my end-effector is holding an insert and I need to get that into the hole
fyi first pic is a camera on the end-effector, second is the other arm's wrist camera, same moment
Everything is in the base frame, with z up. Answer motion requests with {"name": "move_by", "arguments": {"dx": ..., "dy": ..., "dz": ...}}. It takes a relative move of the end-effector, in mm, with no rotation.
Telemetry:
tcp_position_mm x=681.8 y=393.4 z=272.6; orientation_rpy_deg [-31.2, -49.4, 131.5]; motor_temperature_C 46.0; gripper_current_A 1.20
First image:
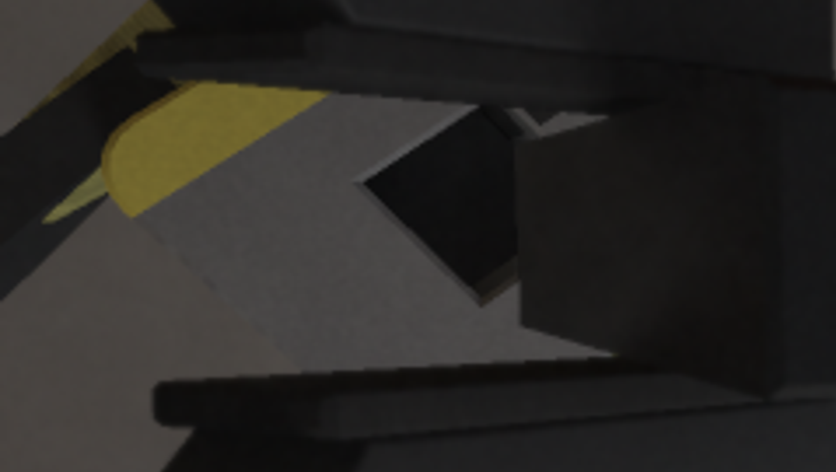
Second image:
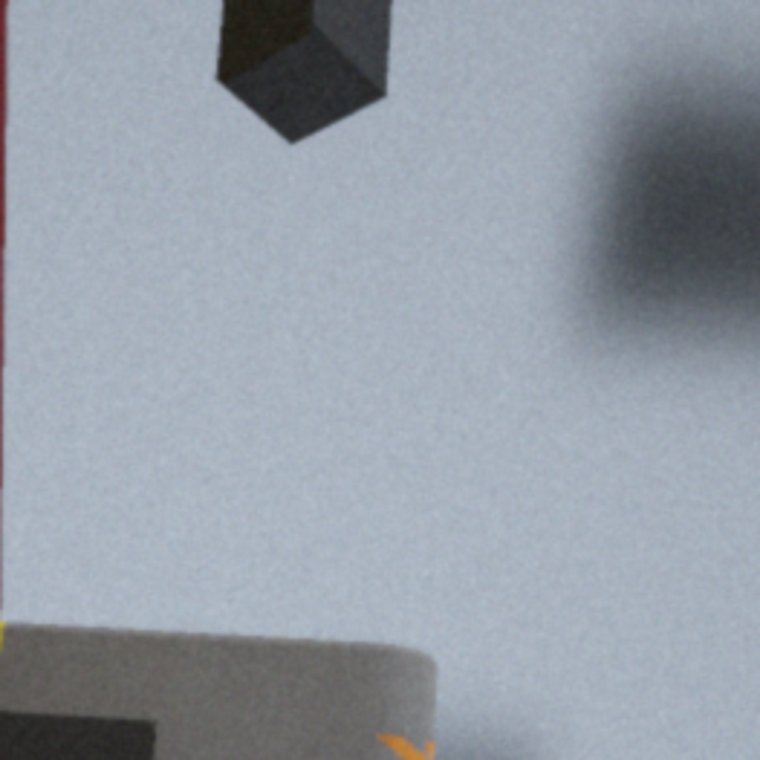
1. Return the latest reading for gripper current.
1.20 A
